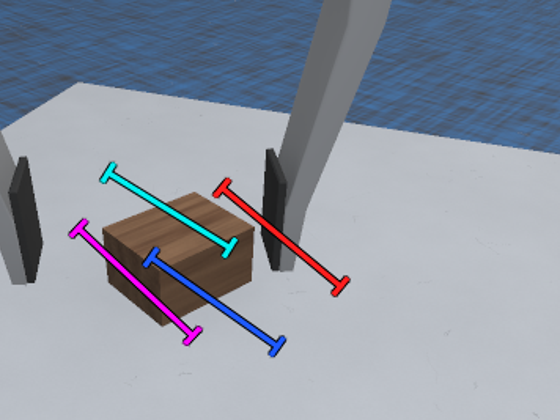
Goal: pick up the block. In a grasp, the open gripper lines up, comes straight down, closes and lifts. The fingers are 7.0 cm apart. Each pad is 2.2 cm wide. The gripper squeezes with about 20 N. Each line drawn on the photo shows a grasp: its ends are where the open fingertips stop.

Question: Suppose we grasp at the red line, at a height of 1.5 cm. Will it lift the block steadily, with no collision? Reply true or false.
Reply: false
